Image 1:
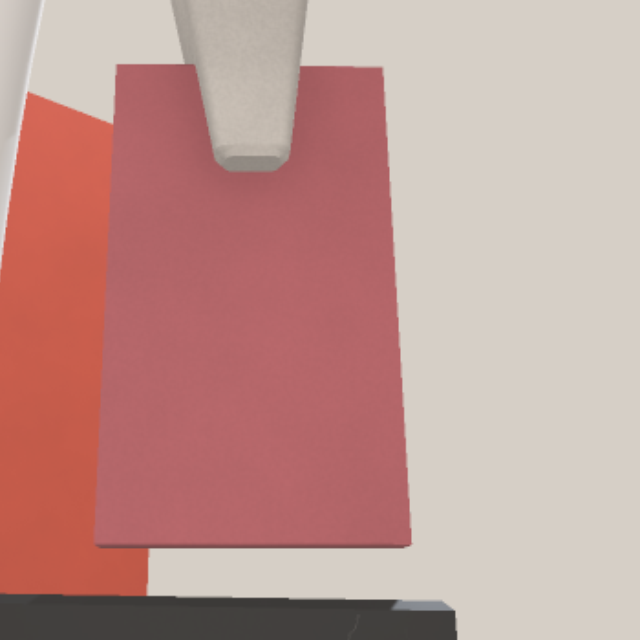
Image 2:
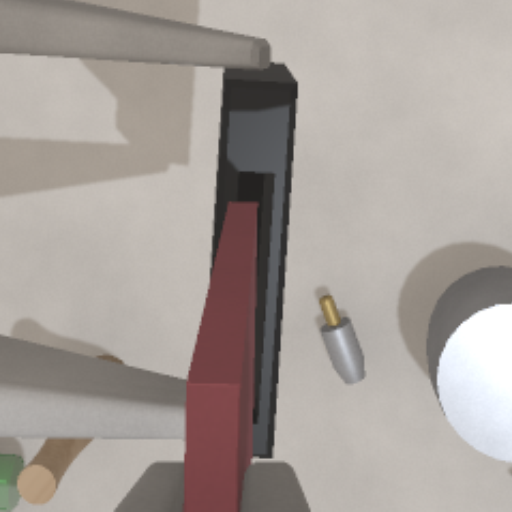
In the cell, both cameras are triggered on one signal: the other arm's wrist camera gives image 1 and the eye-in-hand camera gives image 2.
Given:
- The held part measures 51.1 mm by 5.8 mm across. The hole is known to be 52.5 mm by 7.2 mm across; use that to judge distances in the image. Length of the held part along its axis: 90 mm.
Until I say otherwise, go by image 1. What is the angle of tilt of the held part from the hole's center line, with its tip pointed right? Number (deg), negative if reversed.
+1
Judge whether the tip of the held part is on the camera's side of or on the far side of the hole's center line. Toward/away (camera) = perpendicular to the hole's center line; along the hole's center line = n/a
Camera's side
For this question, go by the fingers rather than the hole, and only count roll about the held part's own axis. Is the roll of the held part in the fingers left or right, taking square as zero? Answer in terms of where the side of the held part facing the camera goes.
Left
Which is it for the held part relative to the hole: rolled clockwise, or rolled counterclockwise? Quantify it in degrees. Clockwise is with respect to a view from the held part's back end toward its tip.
3° counterclockwise
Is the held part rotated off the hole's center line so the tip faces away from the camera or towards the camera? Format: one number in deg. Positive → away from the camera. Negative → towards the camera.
+3
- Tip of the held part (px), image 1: [252, 546]
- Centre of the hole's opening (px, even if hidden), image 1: [229, 600]
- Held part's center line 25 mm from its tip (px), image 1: [251, 398]
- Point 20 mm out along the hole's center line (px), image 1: [232, 478]
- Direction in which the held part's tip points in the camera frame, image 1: [0.00, 0.96, -0.28]
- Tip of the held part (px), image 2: [240, 329]
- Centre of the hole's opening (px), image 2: [248, 298]
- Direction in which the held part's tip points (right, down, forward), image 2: [0.02, 0.00, 1.00]
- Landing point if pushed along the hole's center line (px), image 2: [239, 314]
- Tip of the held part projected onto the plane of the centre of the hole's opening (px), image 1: [252, 600]
